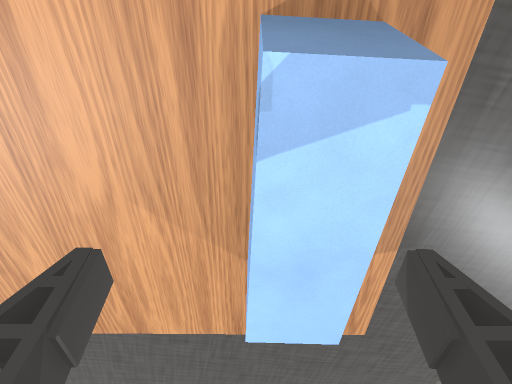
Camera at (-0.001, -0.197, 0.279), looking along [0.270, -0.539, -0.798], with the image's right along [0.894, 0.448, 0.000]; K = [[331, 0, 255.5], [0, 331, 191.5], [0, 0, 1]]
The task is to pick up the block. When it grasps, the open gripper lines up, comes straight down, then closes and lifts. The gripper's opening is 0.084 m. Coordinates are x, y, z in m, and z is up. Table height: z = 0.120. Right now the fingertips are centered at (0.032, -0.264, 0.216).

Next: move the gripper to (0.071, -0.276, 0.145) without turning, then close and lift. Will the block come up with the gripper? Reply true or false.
true
